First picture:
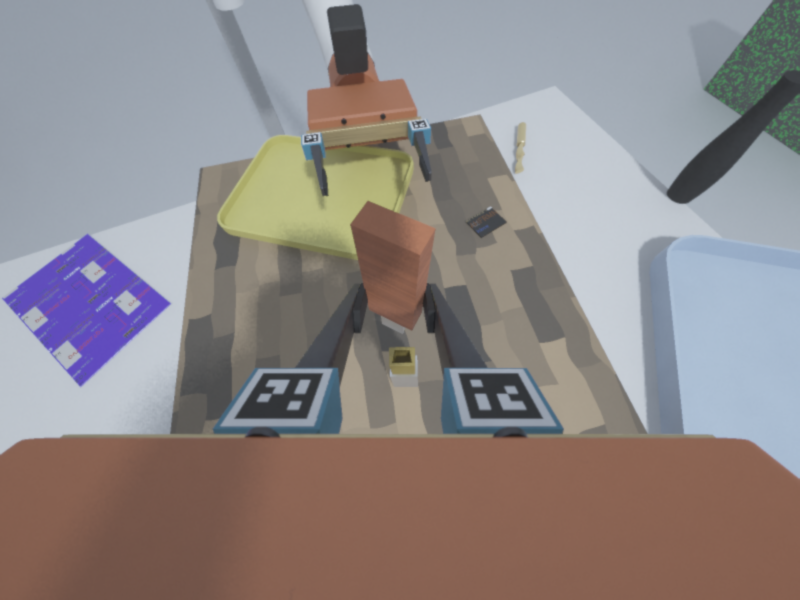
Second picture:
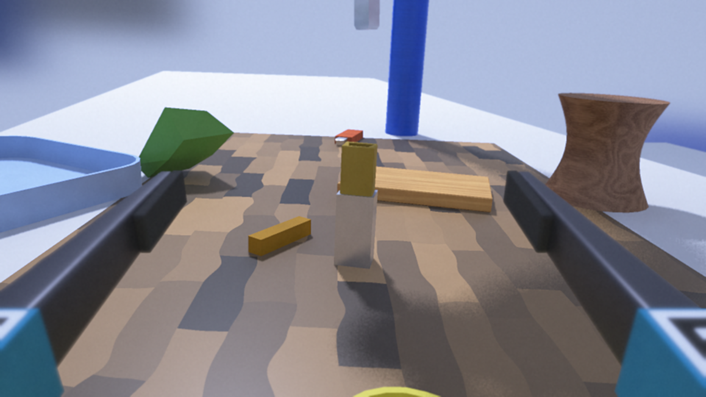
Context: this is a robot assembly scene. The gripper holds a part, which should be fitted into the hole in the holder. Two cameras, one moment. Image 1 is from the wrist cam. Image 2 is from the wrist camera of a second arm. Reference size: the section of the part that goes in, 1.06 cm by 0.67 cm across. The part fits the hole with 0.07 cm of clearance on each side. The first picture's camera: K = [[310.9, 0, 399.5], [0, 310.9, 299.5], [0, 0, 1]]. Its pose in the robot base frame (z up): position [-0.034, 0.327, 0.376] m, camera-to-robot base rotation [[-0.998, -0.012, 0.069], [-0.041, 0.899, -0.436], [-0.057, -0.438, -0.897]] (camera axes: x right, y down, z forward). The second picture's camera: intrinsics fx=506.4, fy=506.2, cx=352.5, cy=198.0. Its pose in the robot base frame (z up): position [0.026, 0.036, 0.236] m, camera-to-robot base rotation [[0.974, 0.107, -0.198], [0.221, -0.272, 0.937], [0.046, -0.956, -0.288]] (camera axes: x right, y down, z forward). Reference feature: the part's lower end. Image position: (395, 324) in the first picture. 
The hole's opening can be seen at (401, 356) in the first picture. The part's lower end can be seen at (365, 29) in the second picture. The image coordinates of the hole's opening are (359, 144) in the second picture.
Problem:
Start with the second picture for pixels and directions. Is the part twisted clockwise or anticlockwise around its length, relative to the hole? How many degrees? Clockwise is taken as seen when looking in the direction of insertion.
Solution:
28° clockwise
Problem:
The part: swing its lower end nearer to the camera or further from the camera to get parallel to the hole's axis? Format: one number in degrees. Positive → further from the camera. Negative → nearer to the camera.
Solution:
1
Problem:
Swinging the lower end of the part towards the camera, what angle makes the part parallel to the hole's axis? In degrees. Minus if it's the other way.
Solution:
-1
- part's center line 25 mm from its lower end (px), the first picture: (395, 301)
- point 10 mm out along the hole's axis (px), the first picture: (401, 351)
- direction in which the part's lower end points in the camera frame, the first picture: [0.00, 0.42, 0.91]
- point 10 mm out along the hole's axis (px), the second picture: (361, 124)
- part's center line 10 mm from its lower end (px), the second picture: (365, 6)
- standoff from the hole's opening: 53.2 mm
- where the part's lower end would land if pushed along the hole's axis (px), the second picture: (360, 144)
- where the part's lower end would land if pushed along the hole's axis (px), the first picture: (401, 356)
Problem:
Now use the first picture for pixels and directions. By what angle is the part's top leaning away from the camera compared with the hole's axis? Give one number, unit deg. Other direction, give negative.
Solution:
-1
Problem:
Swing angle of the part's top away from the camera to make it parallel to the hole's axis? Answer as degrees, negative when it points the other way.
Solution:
1
